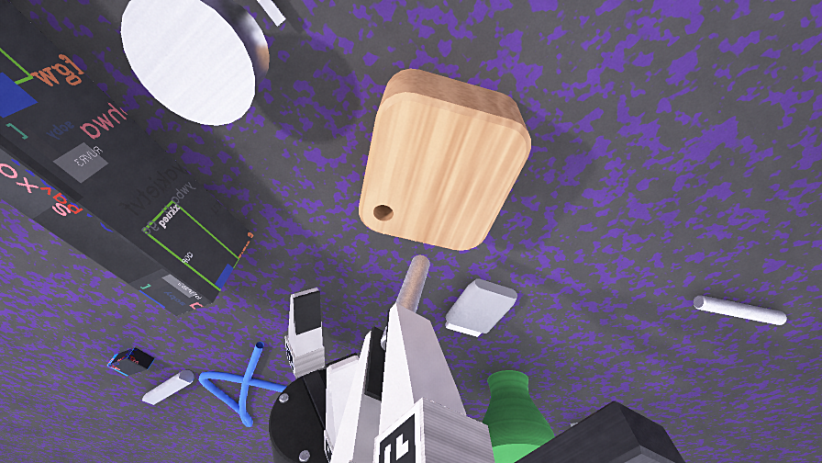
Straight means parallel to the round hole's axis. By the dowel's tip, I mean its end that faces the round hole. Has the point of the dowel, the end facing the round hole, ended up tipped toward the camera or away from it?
Away from it

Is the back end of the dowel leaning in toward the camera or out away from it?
toward

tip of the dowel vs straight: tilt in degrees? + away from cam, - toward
+14°

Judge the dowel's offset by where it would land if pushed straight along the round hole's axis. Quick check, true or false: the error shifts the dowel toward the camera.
False

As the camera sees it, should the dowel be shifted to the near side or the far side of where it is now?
the near side

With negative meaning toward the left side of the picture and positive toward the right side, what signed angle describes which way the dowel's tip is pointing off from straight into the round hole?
+9°

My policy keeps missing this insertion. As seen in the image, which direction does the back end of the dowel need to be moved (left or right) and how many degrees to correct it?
Right, 9 degrees

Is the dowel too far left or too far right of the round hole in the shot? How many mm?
Right, 17.8 mm

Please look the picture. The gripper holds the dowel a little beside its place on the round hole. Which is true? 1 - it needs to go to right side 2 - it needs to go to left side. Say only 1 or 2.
2
